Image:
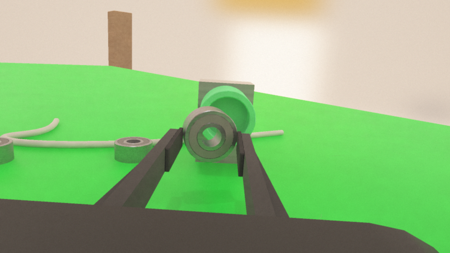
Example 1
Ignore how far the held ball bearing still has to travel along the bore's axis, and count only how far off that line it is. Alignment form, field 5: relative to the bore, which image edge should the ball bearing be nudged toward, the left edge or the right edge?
Right edge
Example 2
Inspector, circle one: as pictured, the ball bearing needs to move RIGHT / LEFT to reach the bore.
Right
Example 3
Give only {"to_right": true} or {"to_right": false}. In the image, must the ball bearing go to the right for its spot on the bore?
{"to_right": true}
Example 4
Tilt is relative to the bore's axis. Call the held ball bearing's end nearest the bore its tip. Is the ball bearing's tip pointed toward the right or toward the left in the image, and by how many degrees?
Toward the left, 10.7°
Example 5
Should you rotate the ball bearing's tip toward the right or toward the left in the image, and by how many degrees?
Toward the right, 10.7°
